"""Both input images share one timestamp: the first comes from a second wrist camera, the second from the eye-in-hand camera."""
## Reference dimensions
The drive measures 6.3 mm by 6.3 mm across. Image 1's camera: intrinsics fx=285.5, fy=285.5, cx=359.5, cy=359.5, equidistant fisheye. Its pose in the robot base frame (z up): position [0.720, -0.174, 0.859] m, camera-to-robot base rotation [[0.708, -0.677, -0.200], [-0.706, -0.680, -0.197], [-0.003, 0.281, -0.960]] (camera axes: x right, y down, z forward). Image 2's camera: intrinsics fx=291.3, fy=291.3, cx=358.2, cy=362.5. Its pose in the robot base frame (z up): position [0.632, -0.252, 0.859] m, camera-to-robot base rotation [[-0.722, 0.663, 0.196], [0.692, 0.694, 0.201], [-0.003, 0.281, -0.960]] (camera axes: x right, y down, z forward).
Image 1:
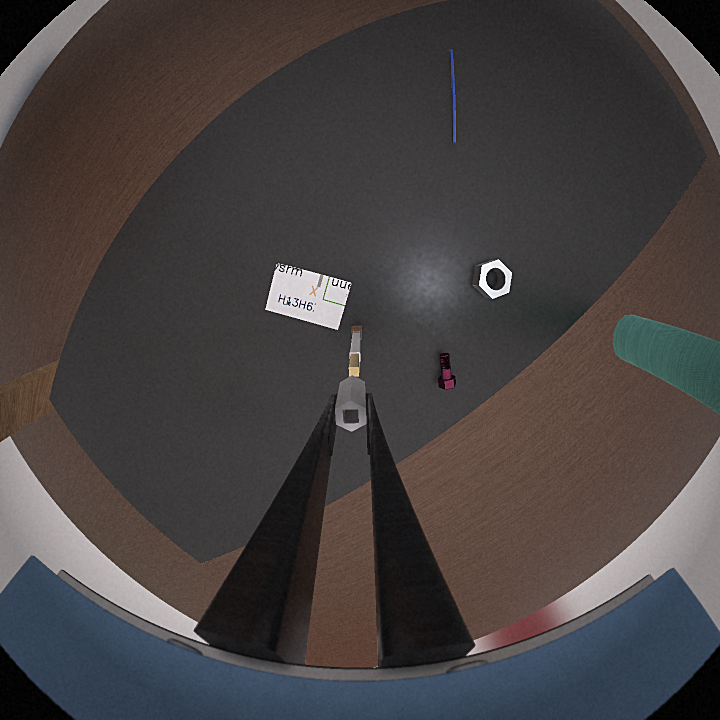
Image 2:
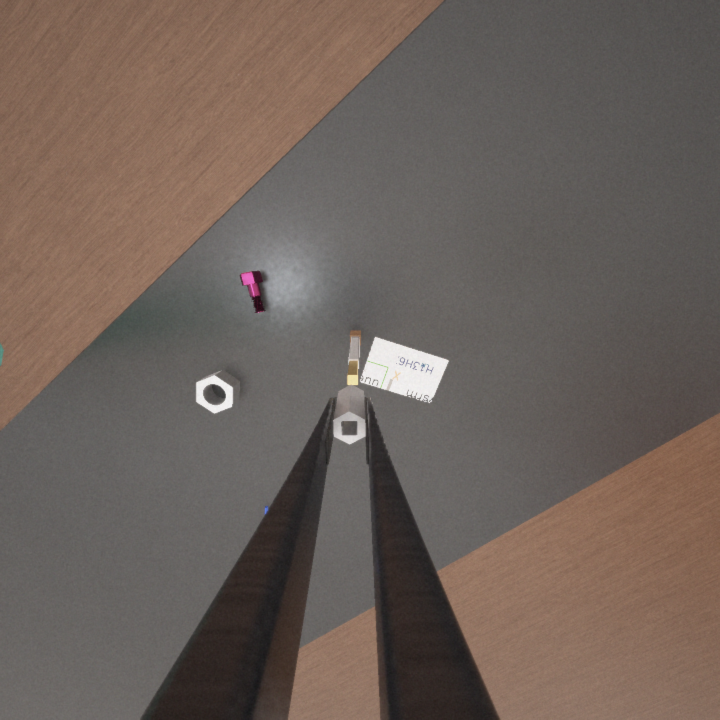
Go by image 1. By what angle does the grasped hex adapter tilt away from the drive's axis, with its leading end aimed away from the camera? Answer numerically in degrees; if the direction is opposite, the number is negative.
0

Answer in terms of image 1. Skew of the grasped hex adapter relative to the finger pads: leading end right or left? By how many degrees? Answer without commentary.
0 degrees

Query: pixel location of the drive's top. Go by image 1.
(353, 371)

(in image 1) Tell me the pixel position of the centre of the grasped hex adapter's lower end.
(352, 388)

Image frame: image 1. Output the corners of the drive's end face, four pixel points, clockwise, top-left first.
(348, 367), (358, 366), (359, 376), (349, 376)

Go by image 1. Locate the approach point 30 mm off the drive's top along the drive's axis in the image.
(352, 390)

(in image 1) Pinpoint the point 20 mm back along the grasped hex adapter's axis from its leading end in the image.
(351, 404)

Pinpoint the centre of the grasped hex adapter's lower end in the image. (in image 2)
(351, 397)

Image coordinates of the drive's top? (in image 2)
(352, 380)

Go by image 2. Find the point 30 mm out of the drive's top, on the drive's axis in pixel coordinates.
(351, 399)

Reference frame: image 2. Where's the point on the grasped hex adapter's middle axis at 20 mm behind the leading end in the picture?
(350, 415)

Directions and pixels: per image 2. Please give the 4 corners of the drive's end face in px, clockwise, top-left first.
(347, 375), (357, 375), (357, 384), (347, 384)

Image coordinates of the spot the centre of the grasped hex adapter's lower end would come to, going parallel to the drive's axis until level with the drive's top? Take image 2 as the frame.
(352, 380)

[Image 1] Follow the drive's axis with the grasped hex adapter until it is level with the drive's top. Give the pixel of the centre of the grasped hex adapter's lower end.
(353, 371)
